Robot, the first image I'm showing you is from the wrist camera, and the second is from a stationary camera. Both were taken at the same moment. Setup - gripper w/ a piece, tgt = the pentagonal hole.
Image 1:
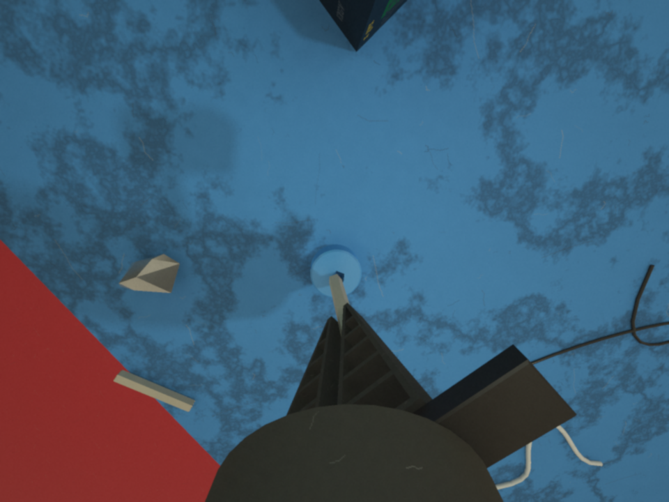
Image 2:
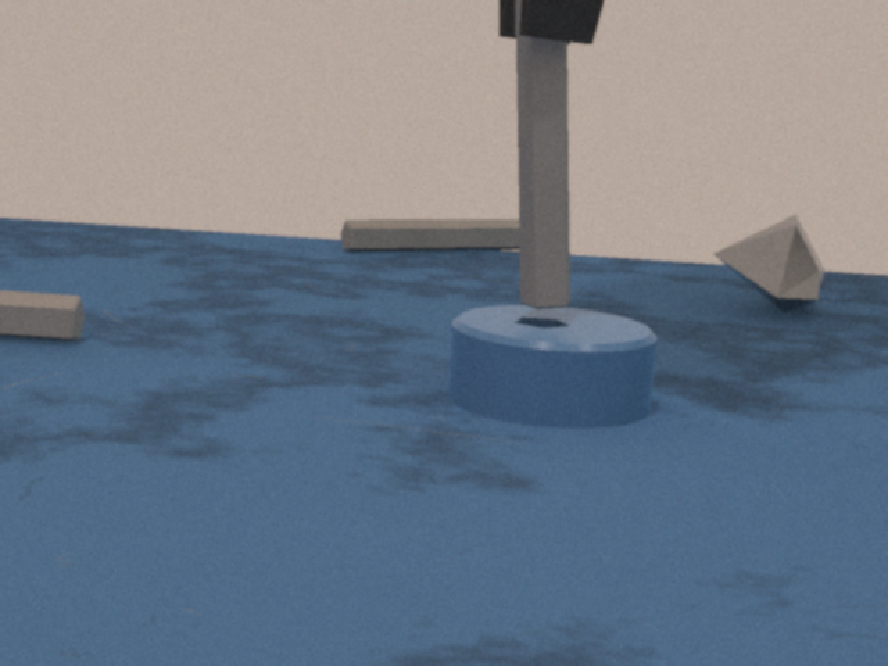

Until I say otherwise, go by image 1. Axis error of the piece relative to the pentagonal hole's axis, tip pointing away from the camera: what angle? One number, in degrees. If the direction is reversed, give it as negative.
-5
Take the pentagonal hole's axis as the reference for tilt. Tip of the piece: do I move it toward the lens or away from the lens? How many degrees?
Away from the lens, 5°
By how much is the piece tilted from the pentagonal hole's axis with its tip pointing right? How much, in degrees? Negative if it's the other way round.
-3
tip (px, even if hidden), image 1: [334, 279]
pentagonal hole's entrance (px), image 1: [338, 277]
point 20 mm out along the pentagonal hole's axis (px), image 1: [340, 288]
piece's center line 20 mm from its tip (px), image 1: [338, 293]
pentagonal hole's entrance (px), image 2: [541, 322]
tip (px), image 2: [547, 304]
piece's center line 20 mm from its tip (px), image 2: [545, 199]
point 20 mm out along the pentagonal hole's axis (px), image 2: [549, 217]
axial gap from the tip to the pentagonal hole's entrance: 3.0 mm
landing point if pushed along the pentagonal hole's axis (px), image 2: [546, 320]
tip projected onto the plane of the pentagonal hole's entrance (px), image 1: [334, 277]
